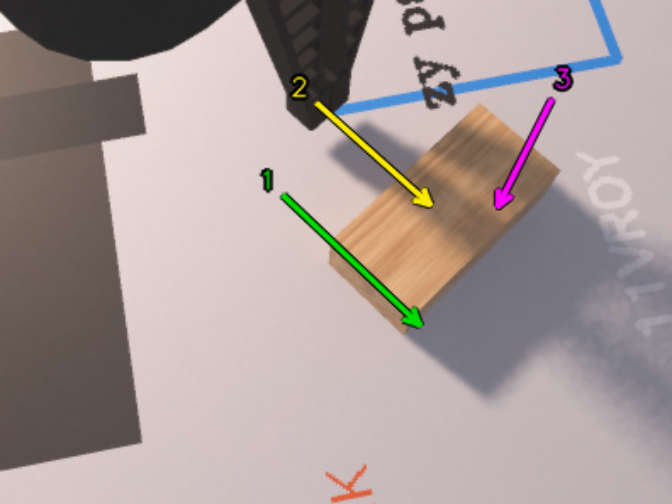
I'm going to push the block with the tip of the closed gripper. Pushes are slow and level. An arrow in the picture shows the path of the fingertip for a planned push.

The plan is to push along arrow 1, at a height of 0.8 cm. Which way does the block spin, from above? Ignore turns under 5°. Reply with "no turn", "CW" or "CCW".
CCW
